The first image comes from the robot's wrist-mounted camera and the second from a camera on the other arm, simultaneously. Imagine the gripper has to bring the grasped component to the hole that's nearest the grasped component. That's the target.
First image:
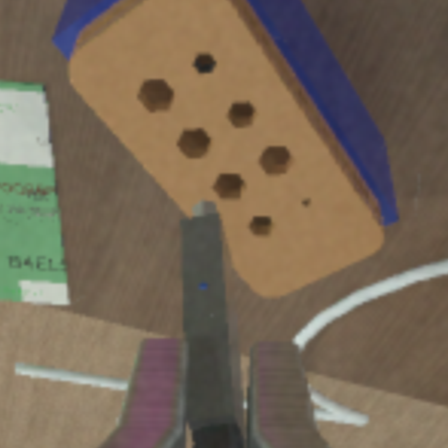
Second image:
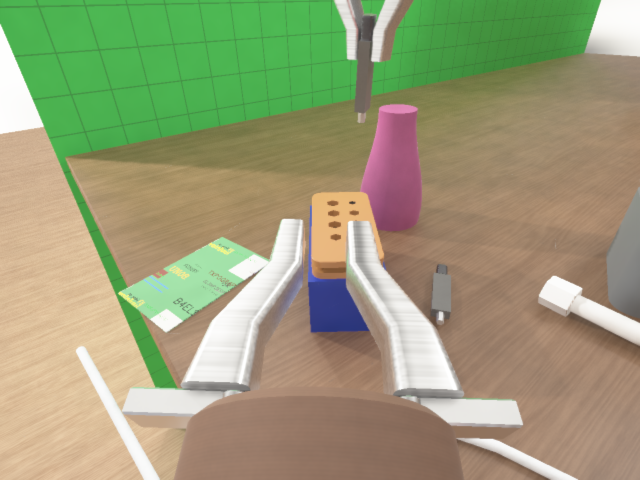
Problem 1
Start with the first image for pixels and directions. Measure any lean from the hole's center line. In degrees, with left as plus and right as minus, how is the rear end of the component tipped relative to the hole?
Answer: -6°
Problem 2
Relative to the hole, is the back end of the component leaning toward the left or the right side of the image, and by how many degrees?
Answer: Toward the right side, 6 degrees
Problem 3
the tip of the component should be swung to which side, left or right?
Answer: right
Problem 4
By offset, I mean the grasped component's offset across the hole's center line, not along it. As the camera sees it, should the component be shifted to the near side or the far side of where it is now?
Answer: the far side
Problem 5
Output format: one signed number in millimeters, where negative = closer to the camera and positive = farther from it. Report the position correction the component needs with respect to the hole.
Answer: 3.7
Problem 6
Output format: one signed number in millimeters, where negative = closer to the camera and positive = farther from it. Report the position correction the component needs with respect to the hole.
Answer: 3.7
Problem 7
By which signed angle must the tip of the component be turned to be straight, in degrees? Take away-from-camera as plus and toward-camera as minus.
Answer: +4°
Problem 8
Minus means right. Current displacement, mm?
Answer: -3.2 mm
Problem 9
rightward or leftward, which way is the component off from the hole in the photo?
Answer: rightward
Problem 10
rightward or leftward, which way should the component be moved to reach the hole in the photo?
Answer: leftward
